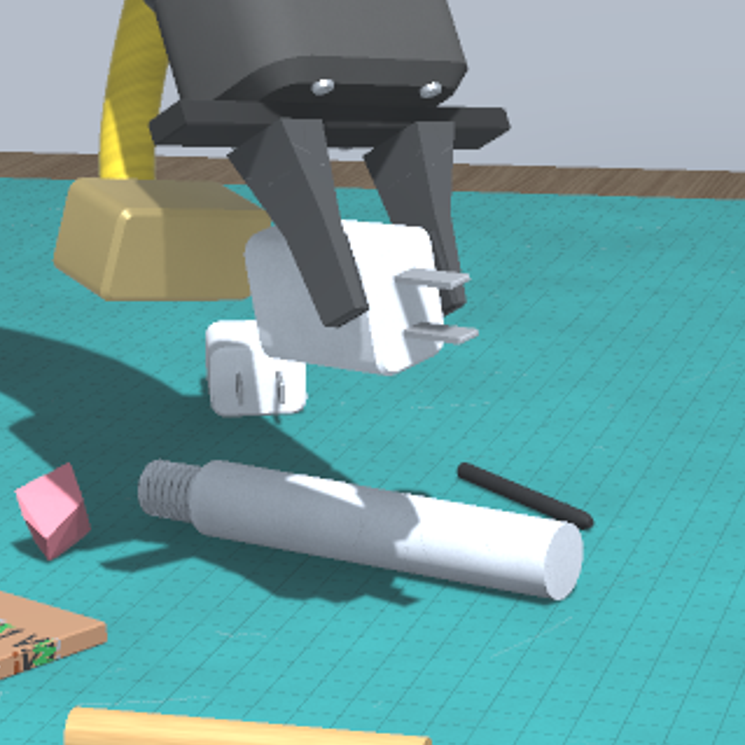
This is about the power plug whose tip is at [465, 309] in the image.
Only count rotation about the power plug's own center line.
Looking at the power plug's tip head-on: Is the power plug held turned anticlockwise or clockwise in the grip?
anticlockwise
